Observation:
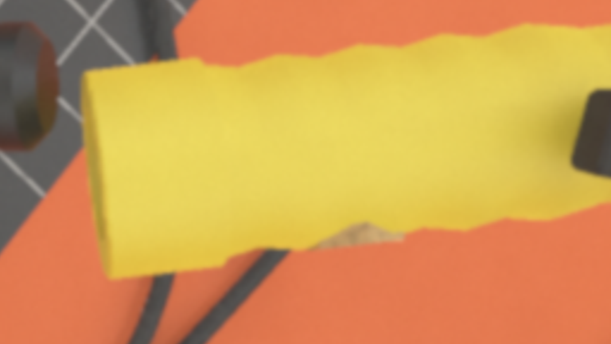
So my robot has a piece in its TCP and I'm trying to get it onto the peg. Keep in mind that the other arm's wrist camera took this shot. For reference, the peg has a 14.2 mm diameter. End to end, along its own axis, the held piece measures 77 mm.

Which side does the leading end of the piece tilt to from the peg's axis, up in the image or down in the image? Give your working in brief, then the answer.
Leading end at (94, 176)
50 mm back along its center line: (552, 120)
If it were straight, that would be at (607, 181)
The difference has a component of 58.5 px up in the image
At about 9.81 px/mm, that's 58.5 / 9.81 = 6.0 mm
Its tail end leans asin(6.0 / 50) = 7° that way, so its leading end points down in the image
Final answer: Down
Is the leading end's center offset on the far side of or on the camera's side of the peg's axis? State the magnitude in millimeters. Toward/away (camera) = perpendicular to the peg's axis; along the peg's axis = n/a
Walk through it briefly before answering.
Leading end at (94, 176), peg at (48, 86)
Gap along the axis ≈ 4.9 mm
Pushed straight on, it lands at (50, 175)
Its miss has a component of 2.8 px away from the camera
Scale that way ≈ 2.26 px/mm
Offset = 2.8 / 2.26 = 1.2 mm
Final answer: Far side, 1.2 mm
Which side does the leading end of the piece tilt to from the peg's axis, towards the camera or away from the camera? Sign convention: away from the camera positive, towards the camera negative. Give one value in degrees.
-16
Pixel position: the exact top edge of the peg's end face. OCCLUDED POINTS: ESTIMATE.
(48, 39)
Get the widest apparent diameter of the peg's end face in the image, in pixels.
94 px
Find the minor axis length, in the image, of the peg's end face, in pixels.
23 px
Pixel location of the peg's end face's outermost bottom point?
(48, 133)
